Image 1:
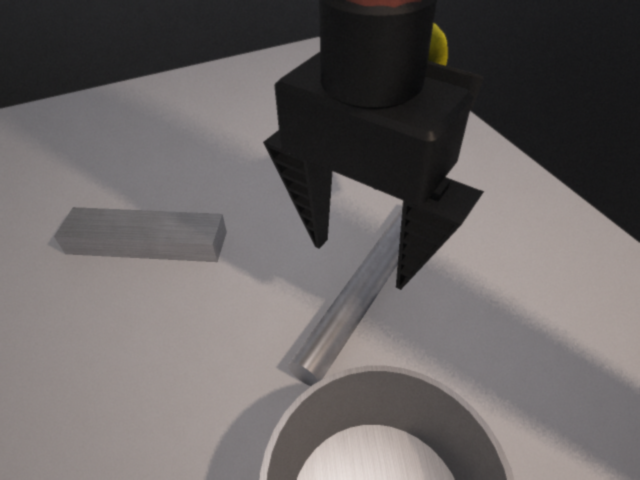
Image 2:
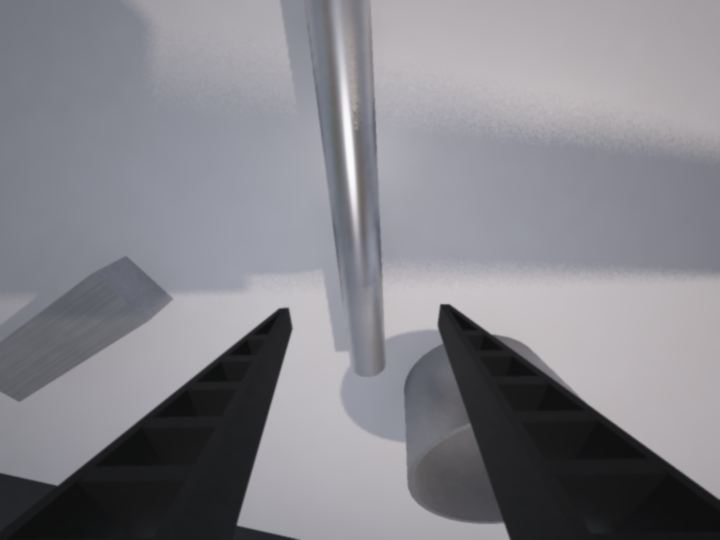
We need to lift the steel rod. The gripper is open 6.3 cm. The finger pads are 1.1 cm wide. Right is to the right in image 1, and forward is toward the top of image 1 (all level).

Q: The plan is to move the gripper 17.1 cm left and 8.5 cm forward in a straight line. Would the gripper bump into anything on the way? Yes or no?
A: No
